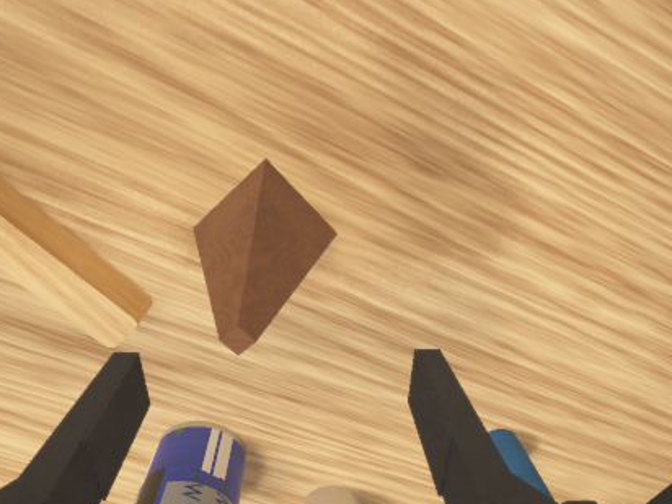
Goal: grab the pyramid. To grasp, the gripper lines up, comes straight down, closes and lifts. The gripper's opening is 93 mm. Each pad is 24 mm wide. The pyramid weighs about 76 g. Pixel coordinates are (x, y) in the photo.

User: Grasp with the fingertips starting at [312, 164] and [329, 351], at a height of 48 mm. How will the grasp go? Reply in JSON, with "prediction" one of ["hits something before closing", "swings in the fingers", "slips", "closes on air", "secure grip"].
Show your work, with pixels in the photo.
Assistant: Way in: clear.
The fingers overlap it by 14 mm from their tips.
They meet a corner or a slope.
That's too steep for friction to hold.
Answer: {"prediction": "slips"}
